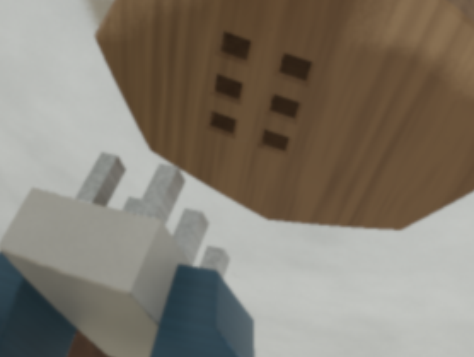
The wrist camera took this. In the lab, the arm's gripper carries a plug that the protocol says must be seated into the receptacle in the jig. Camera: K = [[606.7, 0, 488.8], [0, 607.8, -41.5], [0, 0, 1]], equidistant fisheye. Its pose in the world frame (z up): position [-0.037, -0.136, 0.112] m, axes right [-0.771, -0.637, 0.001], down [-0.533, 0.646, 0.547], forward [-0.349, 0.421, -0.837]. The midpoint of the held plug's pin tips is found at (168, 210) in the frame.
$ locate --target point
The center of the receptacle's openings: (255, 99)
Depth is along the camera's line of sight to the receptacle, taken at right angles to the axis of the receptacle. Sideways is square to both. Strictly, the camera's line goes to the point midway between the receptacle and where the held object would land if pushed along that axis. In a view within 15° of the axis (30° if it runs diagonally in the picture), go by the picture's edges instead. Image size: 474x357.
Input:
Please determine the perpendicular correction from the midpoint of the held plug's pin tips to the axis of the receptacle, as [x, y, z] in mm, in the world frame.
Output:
[-6.9, -6.1, 0.0]

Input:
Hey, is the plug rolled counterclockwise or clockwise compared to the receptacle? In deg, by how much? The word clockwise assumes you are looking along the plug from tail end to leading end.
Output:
23° counterclockwise

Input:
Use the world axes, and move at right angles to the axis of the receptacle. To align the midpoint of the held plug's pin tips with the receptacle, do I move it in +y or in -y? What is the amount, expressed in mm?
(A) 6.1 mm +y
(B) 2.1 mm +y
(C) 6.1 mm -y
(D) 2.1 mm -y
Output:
C

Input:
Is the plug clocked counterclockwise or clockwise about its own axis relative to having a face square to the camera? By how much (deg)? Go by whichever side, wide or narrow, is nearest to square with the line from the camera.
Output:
35° counterclockwise

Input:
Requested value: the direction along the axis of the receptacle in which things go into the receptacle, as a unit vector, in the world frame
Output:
[0.00, 0.00, -1.00]

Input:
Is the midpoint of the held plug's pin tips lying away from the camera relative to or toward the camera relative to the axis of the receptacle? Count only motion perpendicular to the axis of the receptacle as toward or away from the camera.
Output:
Away

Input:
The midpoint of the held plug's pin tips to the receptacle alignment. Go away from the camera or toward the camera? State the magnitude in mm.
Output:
5.0 mm toward

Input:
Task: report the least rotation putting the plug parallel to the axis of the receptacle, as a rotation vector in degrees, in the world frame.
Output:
[1, -3, 0]

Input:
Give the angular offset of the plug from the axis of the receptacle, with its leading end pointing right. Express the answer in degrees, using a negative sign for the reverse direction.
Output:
3

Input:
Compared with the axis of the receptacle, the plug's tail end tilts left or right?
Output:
Left

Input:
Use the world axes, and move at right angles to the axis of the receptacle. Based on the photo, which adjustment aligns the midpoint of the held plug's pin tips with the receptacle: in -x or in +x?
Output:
-x

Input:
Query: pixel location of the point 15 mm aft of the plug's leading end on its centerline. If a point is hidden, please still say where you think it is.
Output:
(136, 280)

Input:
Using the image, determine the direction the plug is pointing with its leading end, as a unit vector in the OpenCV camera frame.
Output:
[0.05, -0.53, 0.85]

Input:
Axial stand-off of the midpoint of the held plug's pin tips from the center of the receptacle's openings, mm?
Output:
28.1 mm

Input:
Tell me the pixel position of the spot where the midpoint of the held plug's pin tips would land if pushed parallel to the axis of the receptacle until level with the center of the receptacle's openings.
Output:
(214, 97)

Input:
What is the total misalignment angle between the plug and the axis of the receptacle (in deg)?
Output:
3

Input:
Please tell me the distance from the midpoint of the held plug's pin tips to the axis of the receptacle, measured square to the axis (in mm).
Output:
9.2
